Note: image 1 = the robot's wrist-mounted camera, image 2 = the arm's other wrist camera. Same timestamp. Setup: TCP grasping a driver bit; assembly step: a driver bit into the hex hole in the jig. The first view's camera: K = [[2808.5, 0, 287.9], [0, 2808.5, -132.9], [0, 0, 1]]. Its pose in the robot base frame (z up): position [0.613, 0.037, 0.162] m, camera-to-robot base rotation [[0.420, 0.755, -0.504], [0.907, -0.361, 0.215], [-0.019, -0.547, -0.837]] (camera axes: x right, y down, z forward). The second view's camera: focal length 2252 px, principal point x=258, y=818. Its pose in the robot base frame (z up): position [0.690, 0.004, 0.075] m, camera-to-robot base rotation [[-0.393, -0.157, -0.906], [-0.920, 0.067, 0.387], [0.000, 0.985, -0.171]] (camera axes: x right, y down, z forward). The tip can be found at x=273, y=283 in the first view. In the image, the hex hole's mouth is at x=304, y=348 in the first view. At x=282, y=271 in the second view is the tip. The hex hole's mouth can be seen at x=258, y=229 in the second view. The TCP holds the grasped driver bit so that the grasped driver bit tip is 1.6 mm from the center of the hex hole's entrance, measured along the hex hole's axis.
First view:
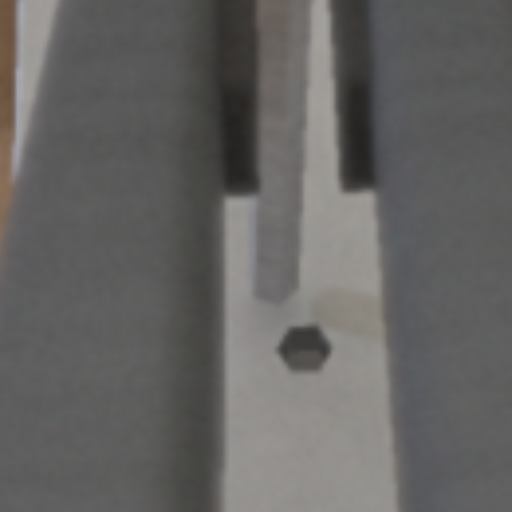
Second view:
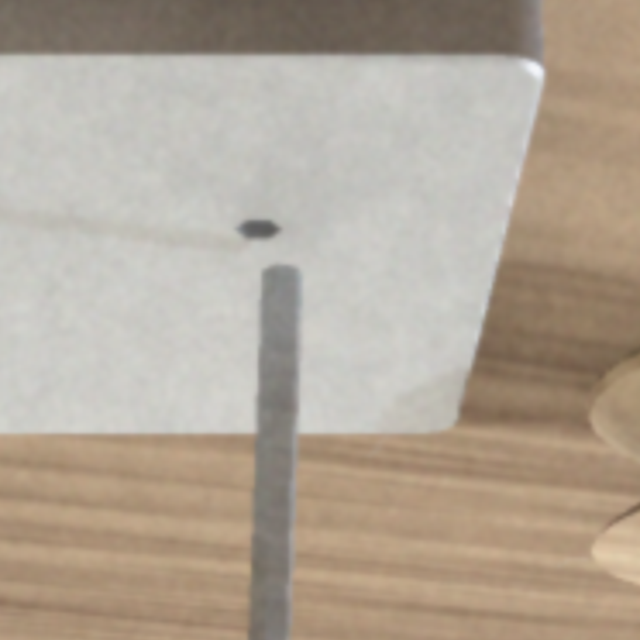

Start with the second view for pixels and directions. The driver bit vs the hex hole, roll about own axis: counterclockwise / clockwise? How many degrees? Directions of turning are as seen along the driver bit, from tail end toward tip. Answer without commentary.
clockwise, 17.3°

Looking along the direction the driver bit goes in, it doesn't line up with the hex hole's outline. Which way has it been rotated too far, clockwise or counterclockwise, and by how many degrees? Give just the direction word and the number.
clockwise 17.3

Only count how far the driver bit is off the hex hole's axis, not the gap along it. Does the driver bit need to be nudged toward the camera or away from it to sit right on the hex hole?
Toward it

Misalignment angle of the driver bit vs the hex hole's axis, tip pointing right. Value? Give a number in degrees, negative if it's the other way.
1.9

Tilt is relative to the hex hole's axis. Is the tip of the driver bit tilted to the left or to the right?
The tip is tilted to the right.

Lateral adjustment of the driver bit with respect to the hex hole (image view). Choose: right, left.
Left

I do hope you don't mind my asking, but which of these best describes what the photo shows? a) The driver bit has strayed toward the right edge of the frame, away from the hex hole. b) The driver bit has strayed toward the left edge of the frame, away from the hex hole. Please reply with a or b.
a

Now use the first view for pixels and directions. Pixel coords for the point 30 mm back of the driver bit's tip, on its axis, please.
x=279, y=48

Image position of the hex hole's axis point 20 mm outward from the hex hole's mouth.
x=299, y=199

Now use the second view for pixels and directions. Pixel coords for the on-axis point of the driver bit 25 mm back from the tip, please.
x=271, y=601

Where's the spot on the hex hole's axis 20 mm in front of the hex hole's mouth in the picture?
x=258, y=498

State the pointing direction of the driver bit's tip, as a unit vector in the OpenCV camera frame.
[0.03, -0.98, 0.20]

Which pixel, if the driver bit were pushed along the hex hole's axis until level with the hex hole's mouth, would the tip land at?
x=282, y=250

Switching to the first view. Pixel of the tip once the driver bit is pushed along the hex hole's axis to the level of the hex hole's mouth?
x=274, y=294

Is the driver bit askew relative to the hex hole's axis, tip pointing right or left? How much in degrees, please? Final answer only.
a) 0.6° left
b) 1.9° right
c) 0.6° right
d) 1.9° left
d

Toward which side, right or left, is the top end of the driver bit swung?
right
